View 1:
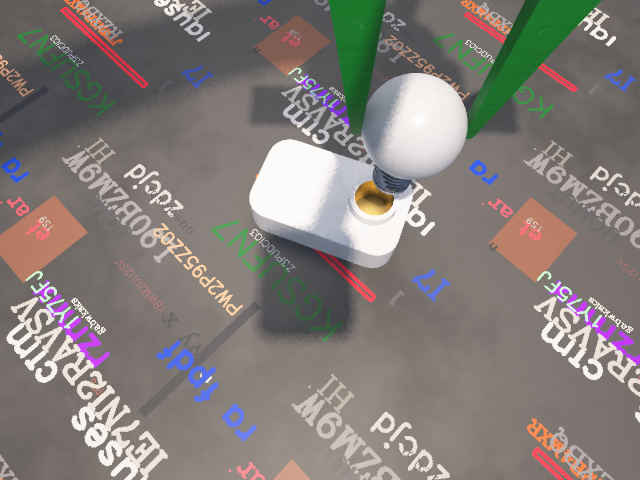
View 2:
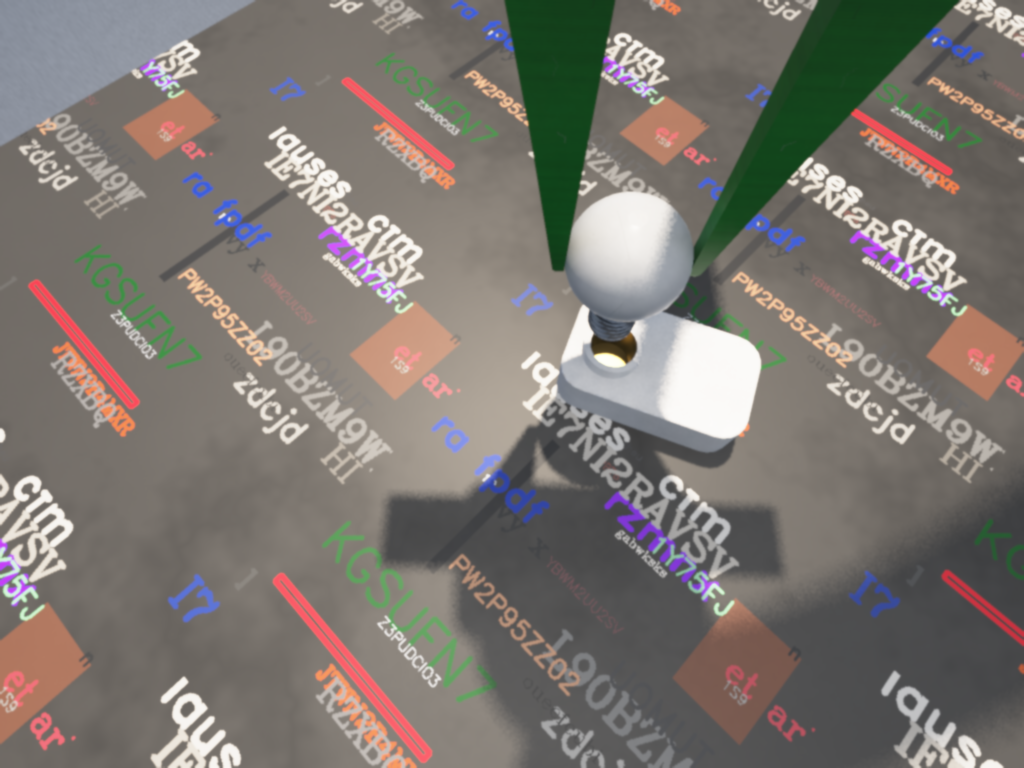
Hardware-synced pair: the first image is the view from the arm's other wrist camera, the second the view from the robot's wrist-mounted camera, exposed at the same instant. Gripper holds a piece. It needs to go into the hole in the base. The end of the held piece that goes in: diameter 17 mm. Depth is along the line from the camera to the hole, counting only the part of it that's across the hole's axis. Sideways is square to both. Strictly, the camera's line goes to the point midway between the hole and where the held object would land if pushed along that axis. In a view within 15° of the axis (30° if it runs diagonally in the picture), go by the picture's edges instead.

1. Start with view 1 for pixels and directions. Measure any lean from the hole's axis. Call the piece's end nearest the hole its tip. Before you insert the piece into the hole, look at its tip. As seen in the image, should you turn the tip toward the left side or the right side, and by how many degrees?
The right side, 3 degrees
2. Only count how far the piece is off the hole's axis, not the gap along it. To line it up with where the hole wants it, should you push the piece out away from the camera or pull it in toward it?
Pull in
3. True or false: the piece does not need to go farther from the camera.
True
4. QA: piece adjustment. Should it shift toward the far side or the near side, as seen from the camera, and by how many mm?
Near side, 1.5 mm
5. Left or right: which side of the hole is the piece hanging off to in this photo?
right
